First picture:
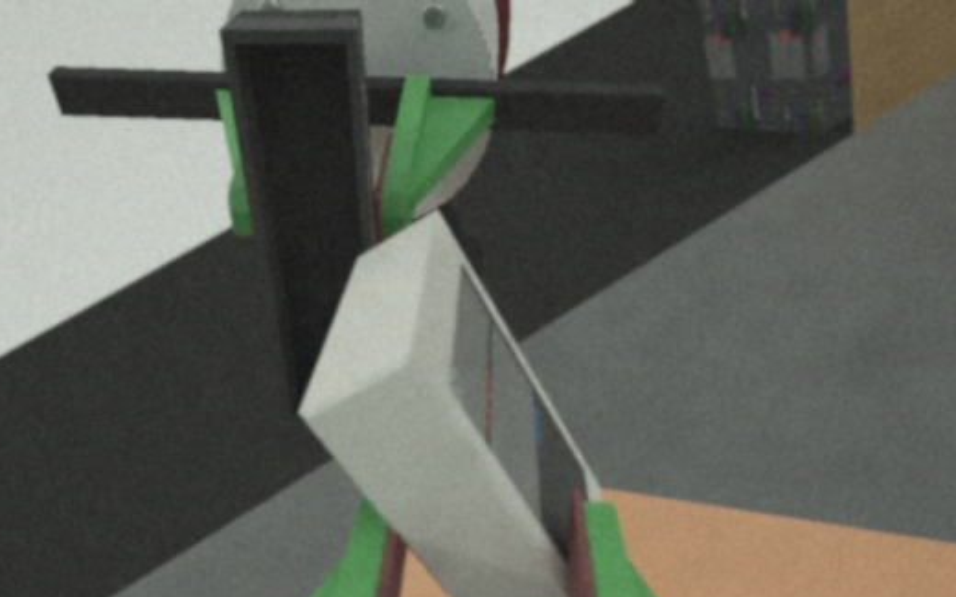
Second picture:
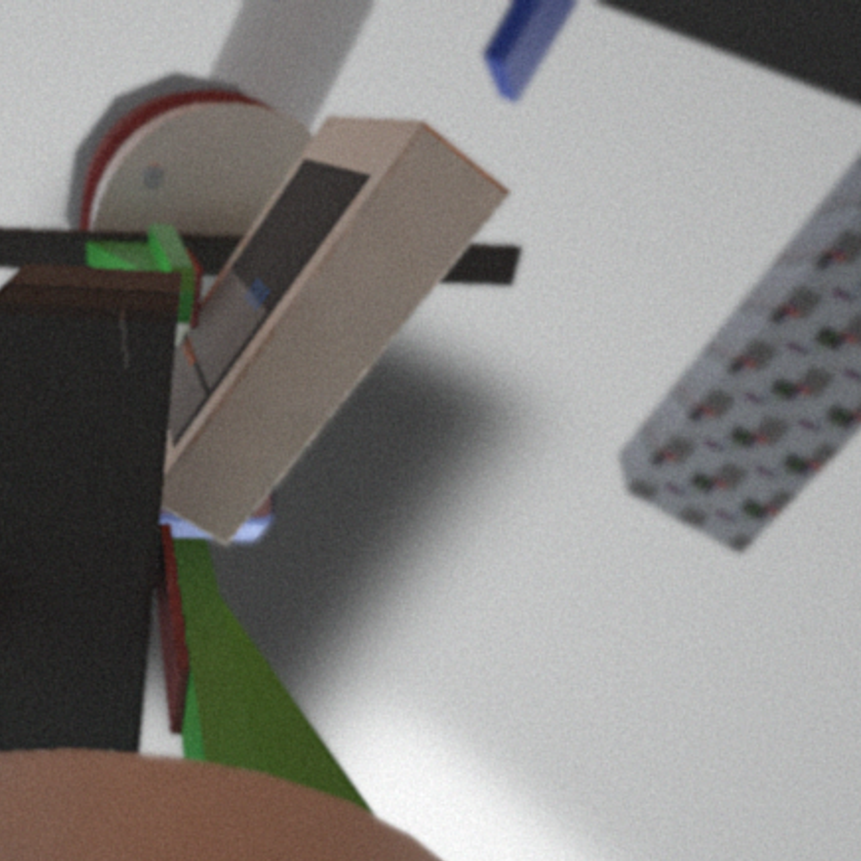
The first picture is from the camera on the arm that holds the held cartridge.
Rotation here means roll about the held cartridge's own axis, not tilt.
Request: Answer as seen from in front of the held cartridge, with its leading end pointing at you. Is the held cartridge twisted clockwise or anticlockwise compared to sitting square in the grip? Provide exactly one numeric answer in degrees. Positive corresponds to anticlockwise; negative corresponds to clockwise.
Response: -30.5

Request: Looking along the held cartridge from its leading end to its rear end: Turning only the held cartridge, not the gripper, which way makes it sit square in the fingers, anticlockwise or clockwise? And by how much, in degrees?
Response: Anticlockwise, 30.5°

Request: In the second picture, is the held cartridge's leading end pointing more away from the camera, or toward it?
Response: Toward

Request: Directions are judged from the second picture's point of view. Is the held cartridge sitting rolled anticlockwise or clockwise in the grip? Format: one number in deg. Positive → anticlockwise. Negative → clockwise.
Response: -30.5
